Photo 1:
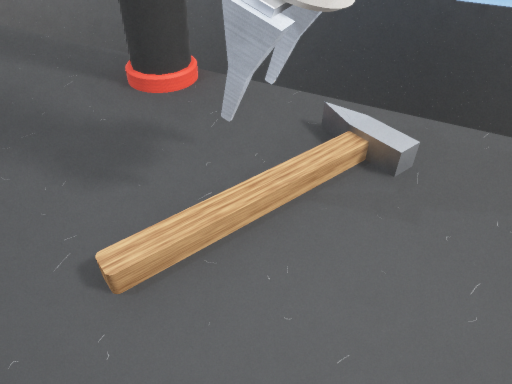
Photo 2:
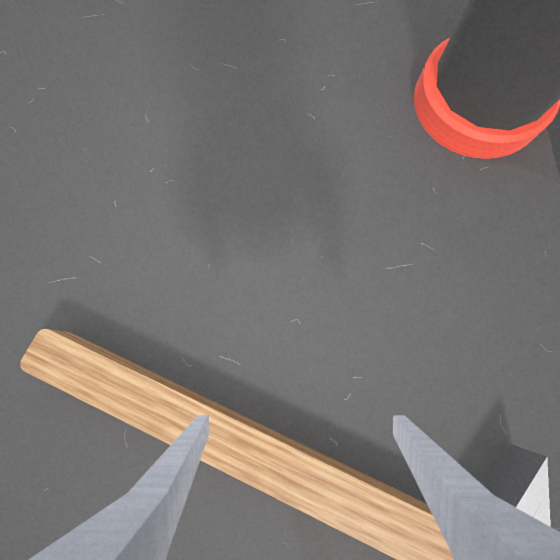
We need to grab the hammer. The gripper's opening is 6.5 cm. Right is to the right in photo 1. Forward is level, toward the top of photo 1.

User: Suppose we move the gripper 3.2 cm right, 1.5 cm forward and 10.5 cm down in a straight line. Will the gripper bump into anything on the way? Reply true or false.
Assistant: true
